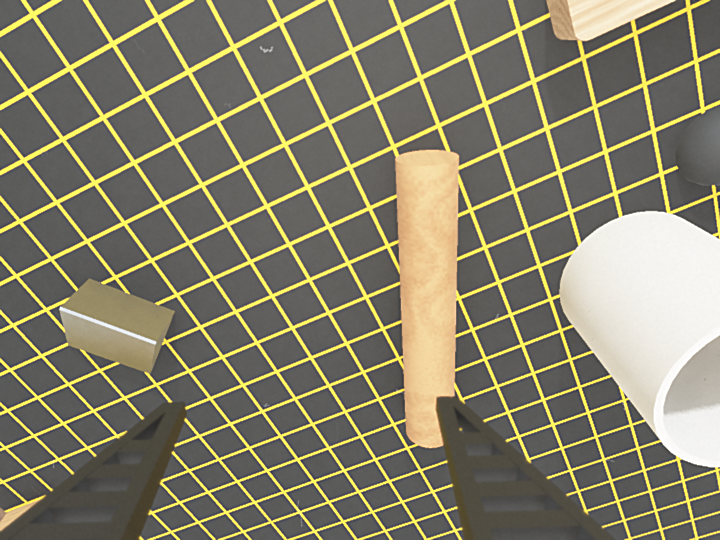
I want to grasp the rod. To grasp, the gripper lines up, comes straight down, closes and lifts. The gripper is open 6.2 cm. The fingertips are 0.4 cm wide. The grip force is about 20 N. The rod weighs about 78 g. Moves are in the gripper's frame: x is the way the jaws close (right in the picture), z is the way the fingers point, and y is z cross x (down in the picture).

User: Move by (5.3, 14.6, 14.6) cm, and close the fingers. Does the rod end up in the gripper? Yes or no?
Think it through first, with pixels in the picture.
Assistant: Open fingertips: (370, 422) and (465, 420)
Their height above the table: 1.2 cm
Way in: clear.
The fingers overlap it by 1.9 cm from their tips.
Width at the pads: 3.0 cm
Once gripped, the pads press on it head-on.
Weight: about 78 g
Center of mass: (428, 312), 8.5 cm horizontally from the middle of where it's gripped
The pads can hold that.
Answer: Yes

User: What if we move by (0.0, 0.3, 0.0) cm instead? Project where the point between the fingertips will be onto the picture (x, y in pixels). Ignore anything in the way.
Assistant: (312, 415)

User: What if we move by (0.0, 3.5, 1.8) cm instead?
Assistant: (320, 452)

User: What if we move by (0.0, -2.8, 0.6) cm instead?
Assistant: (307, 297)

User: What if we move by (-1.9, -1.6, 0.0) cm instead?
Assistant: (227, 353)

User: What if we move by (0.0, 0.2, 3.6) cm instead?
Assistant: (318, 331)

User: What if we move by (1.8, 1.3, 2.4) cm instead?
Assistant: (378, 381)
